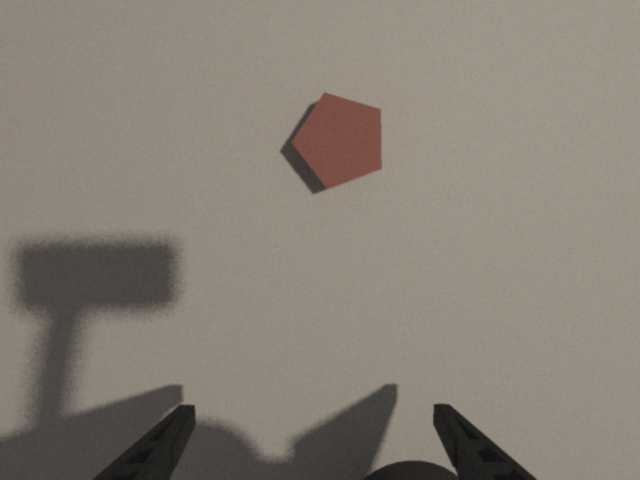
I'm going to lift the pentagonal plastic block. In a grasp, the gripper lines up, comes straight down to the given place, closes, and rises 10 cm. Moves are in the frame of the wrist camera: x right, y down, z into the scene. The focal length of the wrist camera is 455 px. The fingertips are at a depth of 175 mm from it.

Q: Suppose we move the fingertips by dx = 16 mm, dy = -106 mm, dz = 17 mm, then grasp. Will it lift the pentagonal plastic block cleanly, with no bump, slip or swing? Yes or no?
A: Yes
